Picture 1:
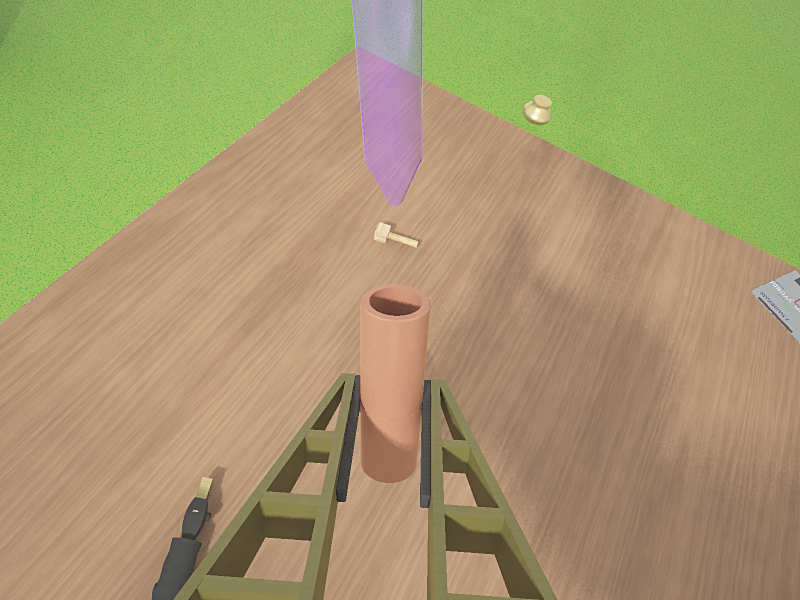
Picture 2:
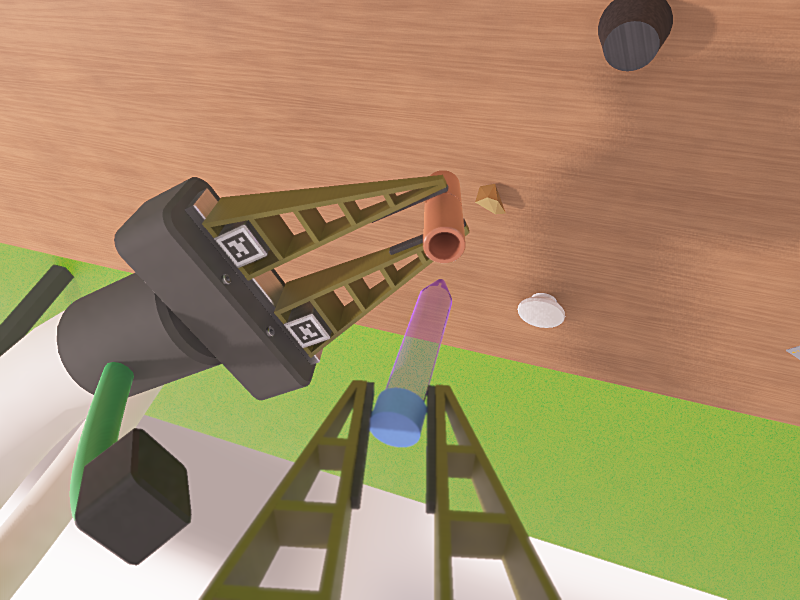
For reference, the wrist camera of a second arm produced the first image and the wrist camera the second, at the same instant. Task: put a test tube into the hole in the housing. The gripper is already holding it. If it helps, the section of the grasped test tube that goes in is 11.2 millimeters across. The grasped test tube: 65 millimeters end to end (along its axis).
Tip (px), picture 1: [395, 202]
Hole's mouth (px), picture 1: [395, 301]
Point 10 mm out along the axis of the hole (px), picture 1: [397, 263]
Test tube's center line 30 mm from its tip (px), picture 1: [389, 48]
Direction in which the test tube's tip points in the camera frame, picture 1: [0.03, 0.74, 0.68]
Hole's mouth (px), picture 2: [444, 246]
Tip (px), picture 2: [441, 282]
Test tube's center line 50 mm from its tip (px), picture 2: [407, 386]
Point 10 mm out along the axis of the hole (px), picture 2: [444, 259]
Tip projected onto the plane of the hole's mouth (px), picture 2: [440, 245]
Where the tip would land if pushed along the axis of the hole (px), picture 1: [391, 303]

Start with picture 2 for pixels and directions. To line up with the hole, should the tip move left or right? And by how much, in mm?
Right, 1.6 mm

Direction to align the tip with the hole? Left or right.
Right

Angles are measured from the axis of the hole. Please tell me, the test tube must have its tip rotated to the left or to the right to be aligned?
To the left.

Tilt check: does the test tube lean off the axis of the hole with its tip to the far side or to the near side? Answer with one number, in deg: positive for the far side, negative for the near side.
-1

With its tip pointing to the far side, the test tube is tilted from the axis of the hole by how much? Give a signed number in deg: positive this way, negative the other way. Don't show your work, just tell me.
-1

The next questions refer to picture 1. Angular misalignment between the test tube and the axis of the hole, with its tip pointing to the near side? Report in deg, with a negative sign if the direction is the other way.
-11

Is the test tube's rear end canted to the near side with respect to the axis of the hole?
Yes

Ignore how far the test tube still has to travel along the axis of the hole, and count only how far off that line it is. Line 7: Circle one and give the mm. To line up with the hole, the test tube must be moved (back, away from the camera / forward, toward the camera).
Back, away from the camera, 1.3 mm

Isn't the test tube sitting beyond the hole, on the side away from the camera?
No

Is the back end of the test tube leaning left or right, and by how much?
Left, 4°

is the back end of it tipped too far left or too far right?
left
